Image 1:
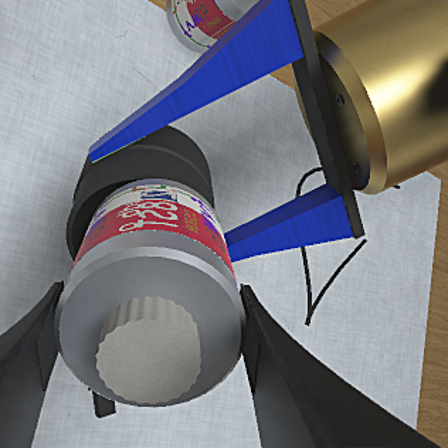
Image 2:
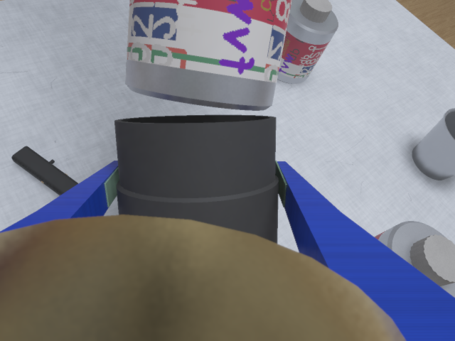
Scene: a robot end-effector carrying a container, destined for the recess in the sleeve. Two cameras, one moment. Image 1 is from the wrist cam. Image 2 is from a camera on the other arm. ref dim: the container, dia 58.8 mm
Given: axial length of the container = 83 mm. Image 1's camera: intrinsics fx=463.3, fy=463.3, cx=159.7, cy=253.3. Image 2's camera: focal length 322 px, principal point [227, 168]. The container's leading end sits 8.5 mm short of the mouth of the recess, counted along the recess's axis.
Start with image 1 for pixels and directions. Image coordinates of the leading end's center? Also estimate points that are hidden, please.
[155, 242]

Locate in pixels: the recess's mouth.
[140, 242]

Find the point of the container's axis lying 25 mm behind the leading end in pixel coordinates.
[154, 268]

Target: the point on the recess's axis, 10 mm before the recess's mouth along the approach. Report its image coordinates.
[139, 254]

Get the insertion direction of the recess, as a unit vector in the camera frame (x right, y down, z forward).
[0.02, -0.59, 0.81]

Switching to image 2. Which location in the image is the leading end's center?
[200, 98]

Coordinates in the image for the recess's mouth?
[197, 118]

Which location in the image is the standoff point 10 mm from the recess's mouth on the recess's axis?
[196, 95]

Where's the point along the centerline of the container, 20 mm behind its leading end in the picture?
[206, 46]

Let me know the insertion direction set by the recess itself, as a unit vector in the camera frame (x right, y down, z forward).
[0.01, 0.98, 0.20]

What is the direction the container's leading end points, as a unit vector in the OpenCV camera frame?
[-0.15, 0.95, 0.28]

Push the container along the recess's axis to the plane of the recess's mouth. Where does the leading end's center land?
[200, 119]

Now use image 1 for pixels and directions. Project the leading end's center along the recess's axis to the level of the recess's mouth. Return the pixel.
[156, 231]

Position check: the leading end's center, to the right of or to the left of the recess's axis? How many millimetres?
6.7 mm right

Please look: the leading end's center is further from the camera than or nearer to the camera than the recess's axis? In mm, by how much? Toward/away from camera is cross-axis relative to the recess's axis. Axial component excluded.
6.4 mm nearer

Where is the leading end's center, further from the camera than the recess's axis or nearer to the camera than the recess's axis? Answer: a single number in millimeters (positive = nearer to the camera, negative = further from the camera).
6.4

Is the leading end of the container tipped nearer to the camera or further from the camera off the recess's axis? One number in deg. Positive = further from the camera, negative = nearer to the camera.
10
